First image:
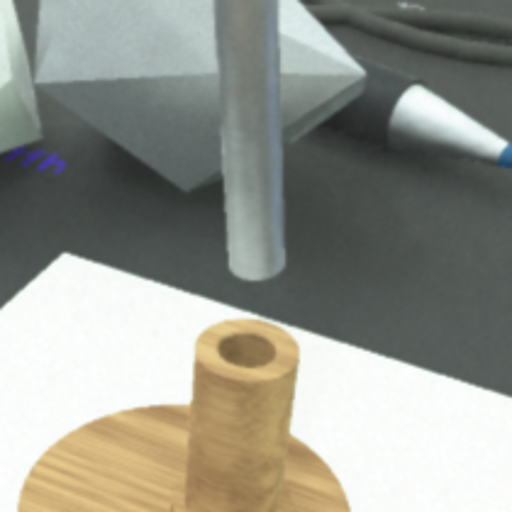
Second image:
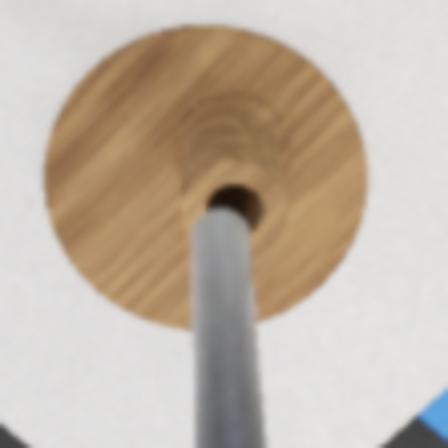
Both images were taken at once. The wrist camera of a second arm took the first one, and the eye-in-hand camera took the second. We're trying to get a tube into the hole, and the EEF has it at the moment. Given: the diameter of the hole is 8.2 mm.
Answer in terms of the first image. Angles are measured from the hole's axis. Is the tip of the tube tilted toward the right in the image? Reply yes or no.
yes
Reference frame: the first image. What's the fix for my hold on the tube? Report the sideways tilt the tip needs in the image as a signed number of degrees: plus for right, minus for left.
-7°
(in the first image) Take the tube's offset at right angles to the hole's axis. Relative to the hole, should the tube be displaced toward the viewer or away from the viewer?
Toward the viewer
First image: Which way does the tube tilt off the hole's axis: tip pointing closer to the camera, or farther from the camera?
Farther
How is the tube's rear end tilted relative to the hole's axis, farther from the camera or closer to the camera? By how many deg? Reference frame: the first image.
4° closer
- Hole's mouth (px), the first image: (247, 348)
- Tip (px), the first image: (257, 263)
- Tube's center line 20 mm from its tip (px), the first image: (251, 125)
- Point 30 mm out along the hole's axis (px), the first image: (267, 146)
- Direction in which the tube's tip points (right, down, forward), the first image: [0.10, 0.65, 0.75]
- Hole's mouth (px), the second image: (234, 211)
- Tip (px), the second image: (219, 234)
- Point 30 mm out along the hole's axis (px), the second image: (237, 294)
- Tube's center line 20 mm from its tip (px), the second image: (224, 314)
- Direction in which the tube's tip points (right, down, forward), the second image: [-0.08, -0.45, 0.89]
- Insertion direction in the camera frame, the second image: [-0.06, -0.32, 0.95]
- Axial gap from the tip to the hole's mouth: 12.2 mm
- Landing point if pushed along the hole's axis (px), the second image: (219, 204)
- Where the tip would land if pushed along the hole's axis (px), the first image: (249, 339)
